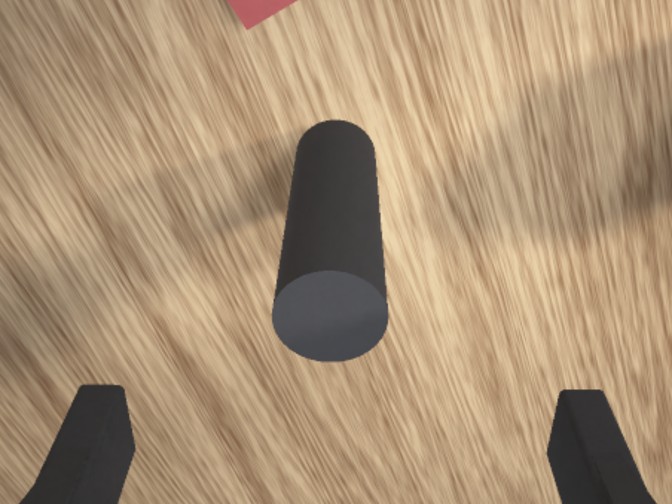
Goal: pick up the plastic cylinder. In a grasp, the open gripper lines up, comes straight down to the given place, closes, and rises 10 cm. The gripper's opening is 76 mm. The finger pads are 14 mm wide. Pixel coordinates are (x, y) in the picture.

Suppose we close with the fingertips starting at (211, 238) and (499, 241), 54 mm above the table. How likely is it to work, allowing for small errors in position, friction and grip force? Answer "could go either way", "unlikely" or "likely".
likely
